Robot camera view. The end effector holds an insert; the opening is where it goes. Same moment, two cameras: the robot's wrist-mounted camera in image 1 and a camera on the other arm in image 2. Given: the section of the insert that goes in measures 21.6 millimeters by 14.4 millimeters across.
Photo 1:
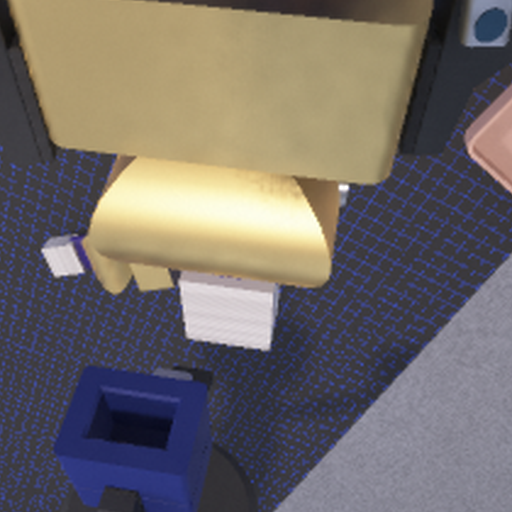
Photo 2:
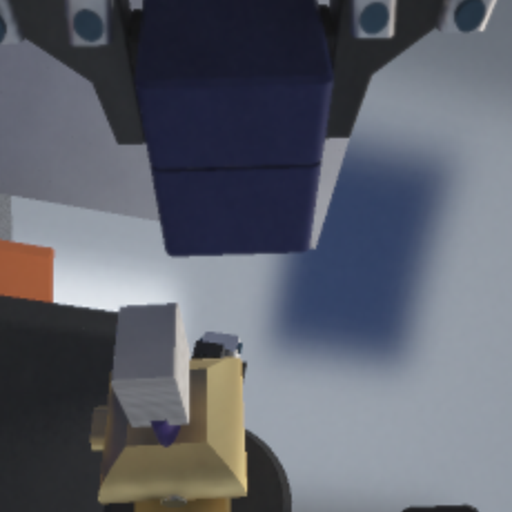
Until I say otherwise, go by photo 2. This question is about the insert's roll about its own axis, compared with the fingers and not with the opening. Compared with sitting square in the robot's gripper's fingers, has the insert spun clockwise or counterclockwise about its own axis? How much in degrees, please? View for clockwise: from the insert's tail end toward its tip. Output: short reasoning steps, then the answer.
Across its tip, its midline runs from [115, 341] to [175, 338]
Square in the fingers, that would run from [116, 336] to [174, 343]
So it's rolled about 12° clockwise
=> Clockwise, 12°
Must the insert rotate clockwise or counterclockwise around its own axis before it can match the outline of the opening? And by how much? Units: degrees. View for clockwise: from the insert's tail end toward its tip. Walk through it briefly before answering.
Across its tip, its midline runs from [115, 341] to [175, 338]
Matched to the opening, that would run from [115, 341] to [175, 338]
So it's rolled about 0°
=> 0°
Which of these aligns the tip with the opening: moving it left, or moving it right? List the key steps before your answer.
Tip at [145, 339], opening at [235, 192]
Gap along the axis ≈ 20.2 mm
Pushed straight in, it lands at [129, 281]
Its miss has a component of 116.0 px left
Scale that way ≈ 4.82 px/mm
Offset = 116.0 / 4.82 = 24.1 mm
=> Right
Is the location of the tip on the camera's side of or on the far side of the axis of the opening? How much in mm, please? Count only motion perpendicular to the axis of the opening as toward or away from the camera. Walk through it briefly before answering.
Photo 2: tip at [145, 339], opening at [235, 192]
Photo 1: tip at [233, 323], opening at [132, 417]
Let g be the gap along the axis, d the offset away from photo 2's camera, and s the offset to the right in photo 2
s ≈ -24.1 mm
In photo 2 it looks 31.6 mm out along the axis: 0.76 g - 0.65 d - 0.08 s = 31.6
In photo 1 it looks 16.3 mm out along the axis: 0.53 g + 0.5 d - 0.69 s = 16.3
Solving: g = 20.2 mm, d = -22.1 mm
=> Camera's side, 22.1 mm
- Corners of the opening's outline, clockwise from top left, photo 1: [102, 389], [177, 401], [165, 447], [85, 434]
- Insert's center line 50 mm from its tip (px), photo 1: [229, 162]
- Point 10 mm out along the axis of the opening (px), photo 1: [126, 398]
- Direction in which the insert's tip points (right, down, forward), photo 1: [0.00, 0.48, 0.88]
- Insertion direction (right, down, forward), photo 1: [-0.01, 0.51, 0.86]
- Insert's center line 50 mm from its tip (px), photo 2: [176, 432]
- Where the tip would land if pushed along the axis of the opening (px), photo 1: [233, 367]
